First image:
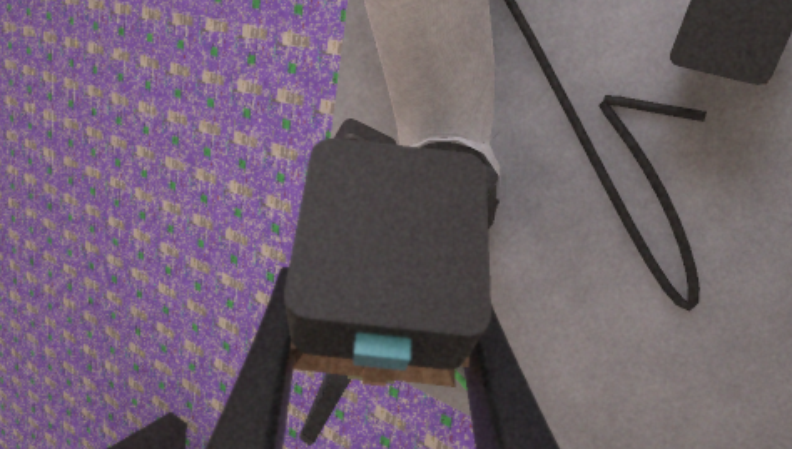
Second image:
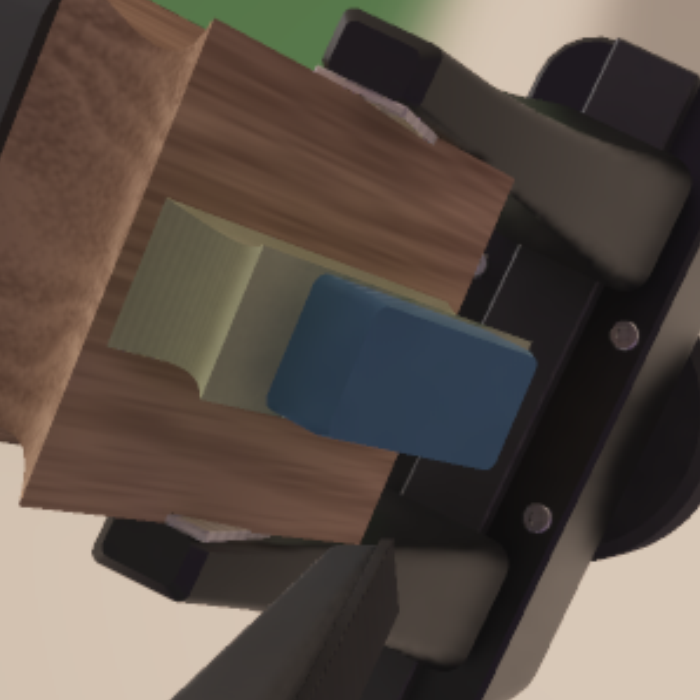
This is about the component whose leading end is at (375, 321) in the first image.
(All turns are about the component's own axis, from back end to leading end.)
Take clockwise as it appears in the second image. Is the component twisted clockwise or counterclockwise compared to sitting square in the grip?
Counterclockwise
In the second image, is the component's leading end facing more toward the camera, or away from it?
Toward
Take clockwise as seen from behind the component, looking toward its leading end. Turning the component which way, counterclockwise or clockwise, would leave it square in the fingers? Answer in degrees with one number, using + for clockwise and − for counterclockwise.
-4
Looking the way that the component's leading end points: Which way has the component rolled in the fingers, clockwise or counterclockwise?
Clockwise
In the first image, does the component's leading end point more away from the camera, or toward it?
Away
